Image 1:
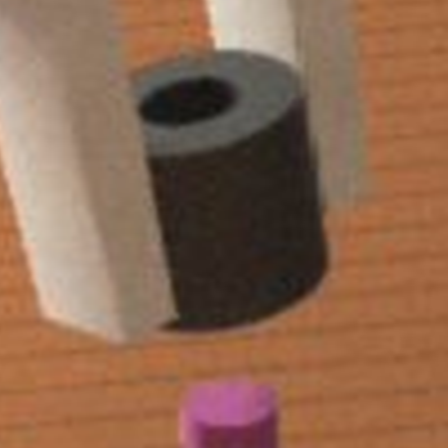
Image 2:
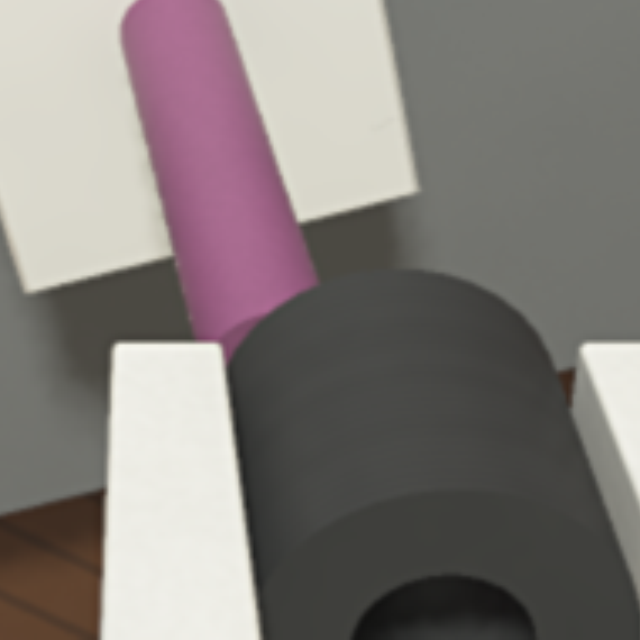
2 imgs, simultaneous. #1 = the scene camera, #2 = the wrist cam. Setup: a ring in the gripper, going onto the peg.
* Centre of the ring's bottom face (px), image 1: [222, 279]
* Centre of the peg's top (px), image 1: [229, 401]
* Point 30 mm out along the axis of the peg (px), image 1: [222, 83]
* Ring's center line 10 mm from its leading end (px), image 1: [203, 176]
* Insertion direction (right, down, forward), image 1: [0.08, 0.83, 0.55]
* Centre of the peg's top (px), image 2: [273, 365]
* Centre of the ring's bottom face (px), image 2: [385, 408]
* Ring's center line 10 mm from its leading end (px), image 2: [416, 539]
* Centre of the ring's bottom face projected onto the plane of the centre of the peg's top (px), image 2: [347, 301]
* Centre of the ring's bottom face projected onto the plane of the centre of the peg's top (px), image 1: [224, 366]
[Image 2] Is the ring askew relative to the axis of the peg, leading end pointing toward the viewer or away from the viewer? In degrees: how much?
7° away
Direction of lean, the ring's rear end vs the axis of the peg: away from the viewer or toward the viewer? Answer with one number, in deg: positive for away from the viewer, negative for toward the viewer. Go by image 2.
-7
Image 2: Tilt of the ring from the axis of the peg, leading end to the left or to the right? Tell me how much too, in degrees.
4° right
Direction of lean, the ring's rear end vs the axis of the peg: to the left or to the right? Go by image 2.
Left
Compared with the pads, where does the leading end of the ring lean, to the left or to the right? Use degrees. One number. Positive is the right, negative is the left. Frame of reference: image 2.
0
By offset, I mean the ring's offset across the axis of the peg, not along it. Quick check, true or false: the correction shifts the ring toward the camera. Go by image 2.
False
